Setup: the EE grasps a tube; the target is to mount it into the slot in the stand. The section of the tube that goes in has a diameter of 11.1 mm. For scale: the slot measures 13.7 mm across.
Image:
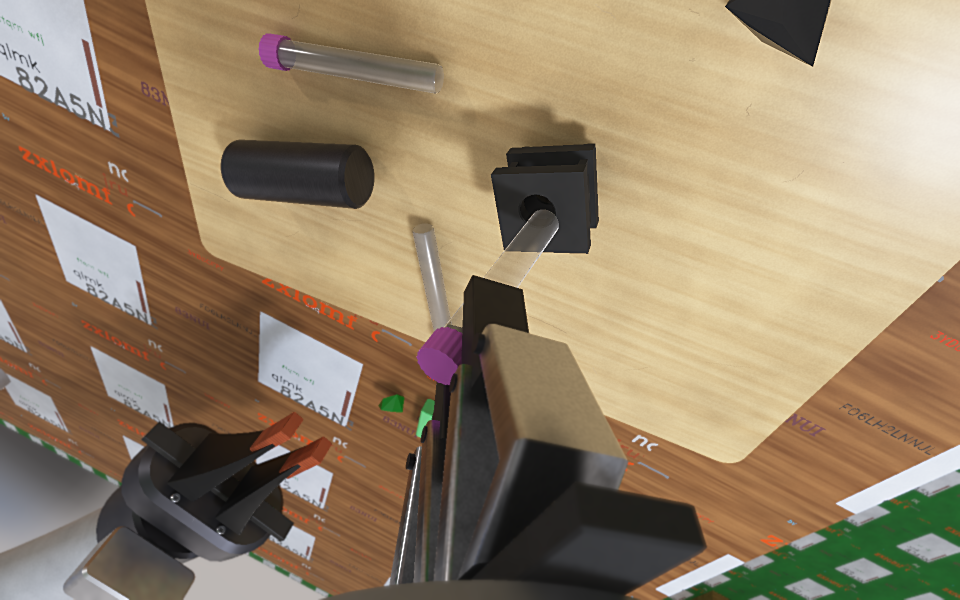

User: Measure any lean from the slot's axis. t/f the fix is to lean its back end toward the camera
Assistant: true
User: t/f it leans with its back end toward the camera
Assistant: false
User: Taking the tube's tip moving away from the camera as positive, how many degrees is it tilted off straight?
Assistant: -4°
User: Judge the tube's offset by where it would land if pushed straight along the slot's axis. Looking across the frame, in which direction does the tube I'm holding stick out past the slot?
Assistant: To the right.
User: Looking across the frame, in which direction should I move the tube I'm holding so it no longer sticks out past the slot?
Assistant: To the left.
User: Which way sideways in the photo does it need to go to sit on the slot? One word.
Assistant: left
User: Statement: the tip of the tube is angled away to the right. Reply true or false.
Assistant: true
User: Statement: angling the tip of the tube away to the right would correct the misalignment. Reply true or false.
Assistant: false
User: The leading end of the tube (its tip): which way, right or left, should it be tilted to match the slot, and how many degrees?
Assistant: Left, 6°
